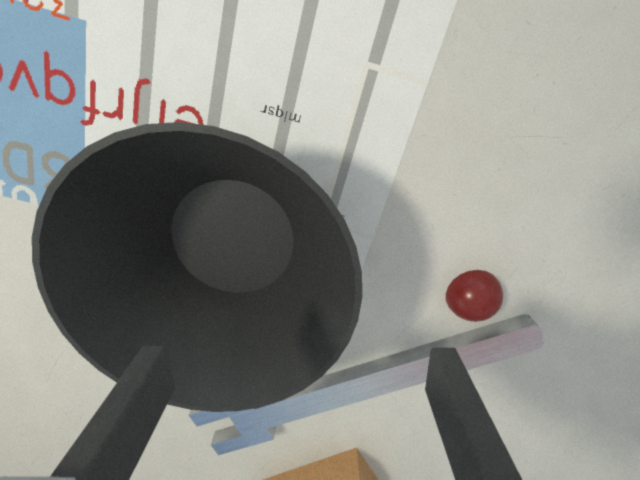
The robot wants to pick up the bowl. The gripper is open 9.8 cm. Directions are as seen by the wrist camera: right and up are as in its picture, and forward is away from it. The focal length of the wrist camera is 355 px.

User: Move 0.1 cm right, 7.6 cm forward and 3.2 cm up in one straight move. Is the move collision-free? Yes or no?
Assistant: Yes

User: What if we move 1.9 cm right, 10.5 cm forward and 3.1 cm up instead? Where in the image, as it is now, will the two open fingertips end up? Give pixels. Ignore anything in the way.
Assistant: (263, 266) and (407, 266)

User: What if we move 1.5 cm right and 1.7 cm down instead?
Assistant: (211, 410) and (465, 412)

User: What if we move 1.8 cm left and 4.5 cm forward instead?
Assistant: (173, 335) and (364, 336)

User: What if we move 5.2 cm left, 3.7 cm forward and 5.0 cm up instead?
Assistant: (97, 238) and (296, 238)
